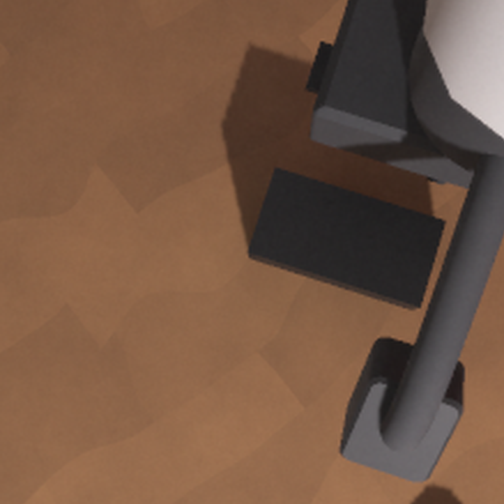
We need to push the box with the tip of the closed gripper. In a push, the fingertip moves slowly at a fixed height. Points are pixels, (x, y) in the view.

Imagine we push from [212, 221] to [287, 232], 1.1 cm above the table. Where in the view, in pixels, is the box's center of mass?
[344, 240]

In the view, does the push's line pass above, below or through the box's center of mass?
Through it

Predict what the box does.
It slides along with almost no turn.
